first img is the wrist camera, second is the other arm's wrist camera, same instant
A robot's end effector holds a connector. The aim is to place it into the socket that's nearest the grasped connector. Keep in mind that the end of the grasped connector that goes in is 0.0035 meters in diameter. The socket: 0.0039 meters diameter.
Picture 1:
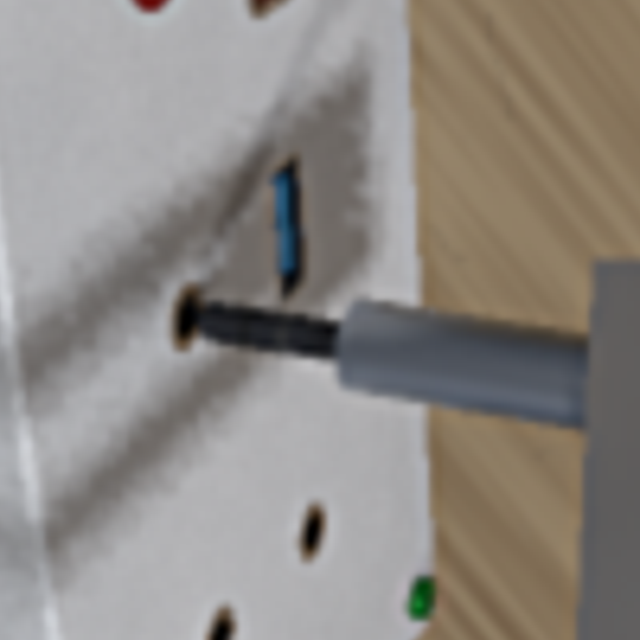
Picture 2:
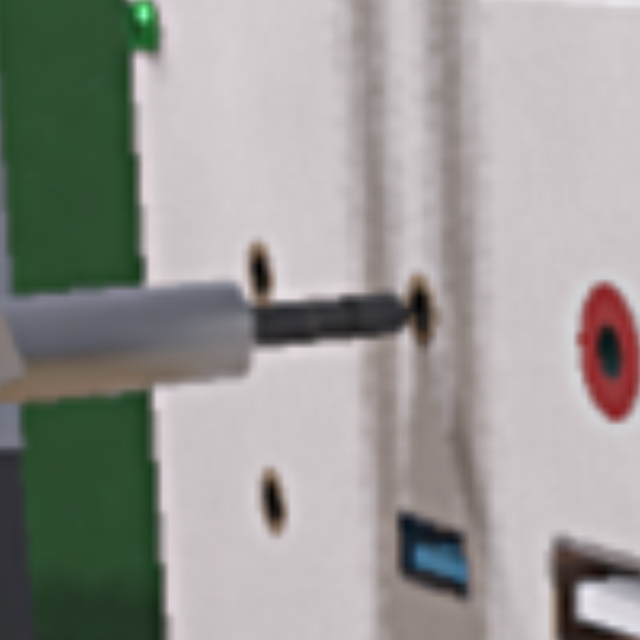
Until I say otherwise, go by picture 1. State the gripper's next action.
It's lined up and straight, so slide it straight in.
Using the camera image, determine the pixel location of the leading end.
(203, 320)
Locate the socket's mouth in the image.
(186, 317)
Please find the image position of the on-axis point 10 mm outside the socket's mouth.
(292, 334)
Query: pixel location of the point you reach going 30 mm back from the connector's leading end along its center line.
(538, 374)
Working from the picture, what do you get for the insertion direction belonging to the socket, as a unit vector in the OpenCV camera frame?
[-0.95, -0.15, 0.28]
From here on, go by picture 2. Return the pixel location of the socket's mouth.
(420, 310)
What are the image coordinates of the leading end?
(402, 312)
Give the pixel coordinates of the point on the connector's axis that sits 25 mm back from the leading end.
(98, 342)
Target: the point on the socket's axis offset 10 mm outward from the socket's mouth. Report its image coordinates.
(302, 321)
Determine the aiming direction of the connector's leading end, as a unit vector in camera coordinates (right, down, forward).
[0.87, -0.14, 0.48]
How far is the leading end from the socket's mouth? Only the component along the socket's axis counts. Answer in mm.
1.6 mm
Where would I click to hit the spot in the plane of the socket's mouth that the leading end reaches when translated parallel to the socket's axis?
(420, 311)
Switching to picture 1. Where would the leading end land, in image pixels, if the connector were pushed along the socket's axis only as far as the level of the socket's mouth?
(187, 317)
